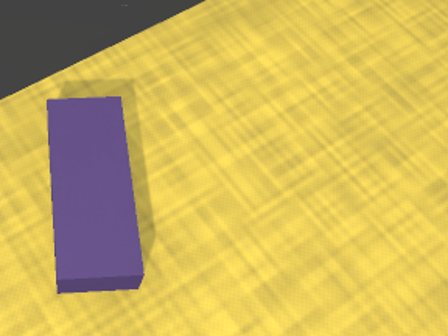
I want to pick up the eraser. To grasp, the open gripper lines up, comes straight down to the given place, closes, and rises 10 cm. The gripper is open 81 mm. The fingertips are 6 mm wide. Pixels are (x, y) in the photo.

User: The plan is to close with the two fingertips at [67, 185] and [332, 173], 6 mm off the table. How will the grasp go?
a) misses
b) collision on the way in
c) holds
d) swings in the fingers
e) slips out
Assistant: b
